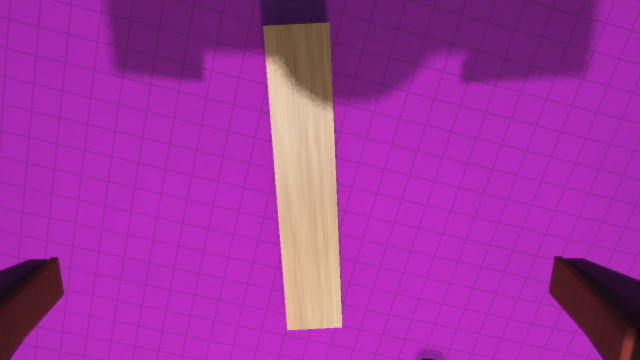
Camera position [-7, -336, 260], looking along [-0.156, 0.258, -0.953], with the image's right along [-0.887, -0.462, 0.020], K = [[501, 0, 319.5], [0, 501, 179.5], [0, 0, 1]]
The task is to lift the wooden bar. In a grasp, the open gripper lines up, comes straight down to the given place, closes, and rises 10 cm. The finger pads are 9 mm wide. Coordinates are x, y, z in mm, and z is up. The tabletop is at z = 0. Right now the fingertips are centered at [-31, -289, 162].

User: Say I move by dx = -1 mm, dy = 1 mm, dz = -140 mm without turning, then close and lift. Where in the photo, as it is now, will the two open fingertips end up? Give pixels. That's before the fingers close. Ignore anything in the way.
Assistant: [199, 137] and [419, 138]

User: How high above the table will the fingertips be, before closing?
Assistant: 22 mm

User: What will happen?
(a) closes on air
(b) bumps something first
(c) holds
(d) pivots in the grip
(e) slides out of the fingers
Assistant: a
